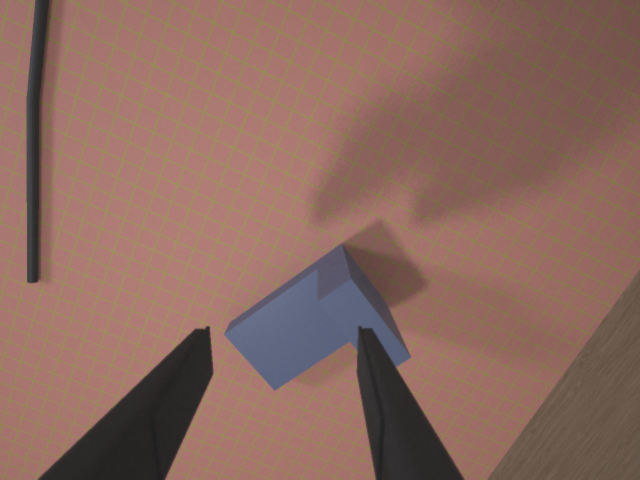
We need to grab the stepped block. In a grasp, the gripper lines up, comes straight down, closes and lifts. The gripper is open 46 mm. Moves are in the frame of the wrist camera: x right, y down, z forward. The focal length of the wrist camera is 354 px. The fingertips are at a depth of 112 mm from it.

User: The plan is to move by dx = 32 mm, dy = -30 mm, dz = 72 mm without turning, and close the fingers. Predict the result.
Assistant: It slips out as the fingers close.

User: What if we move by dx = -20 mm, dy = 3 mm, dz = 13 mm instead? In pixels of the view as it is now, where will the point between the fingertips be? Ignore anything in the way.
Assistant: [232, 346]

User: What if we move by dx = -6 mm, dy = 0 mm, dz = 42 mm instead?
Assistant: [279, 320]

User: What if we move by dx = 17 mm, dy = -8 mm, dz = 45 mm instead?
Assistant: [333, 300]

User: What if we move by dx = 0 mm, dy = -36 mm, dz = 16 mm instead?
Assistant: [289, 235]
